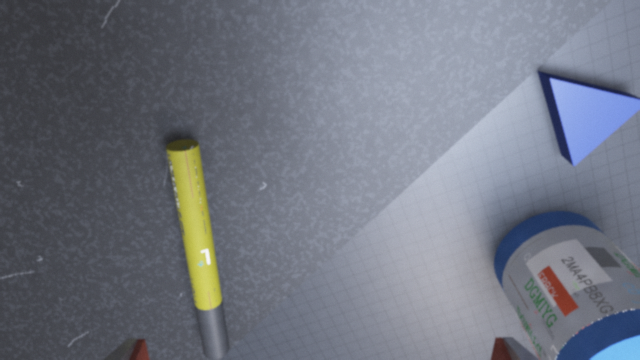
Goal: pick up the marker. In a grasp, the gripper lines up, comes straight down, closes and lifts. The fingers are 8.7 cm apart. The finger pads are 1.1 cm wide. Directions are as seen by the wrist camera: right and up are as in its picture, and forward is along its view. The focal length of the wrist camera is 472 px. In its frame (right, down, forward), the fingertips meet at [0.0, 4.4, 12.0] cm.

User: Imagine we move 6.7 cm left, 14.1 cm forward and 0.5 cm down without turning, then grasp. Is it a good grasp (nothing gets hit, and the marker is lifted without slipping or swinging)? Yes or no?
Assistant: No

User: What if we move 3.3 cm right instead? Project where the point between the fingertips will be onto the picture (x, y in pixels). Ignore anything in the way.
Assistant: [450, 352]

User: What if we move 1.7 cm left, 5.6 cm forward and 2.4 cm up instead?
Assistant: [275, 233]

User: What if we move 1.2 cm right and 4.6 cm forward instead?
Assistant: [354, 304]

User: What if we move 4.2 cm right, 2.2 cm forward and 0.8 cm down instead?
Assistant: [460, 352]
